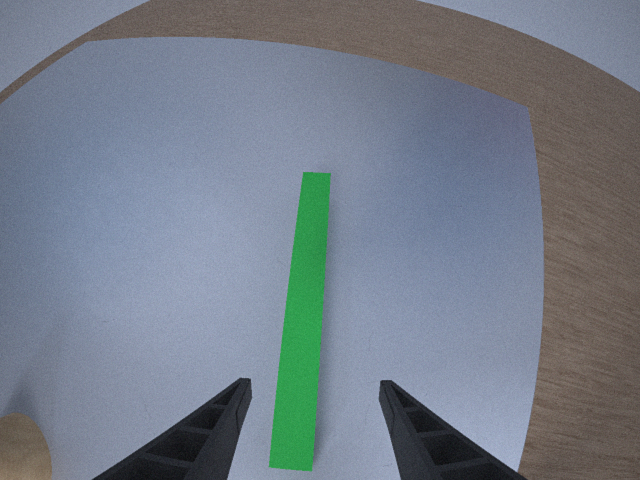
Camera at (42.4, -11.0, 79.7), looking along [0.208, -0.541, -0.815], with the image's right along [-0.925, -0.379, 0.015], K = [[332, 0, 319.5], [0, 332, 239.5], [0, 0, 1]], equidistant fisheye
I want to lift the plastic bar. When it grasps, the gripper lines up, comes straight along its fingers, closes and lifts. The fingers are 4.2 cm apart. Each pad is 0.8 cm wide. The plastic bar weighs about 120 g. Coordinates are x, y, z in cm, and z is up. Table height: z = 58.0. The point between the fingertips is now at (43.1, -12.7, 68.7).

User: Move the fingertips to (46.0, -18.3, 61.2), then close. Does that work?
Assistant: No
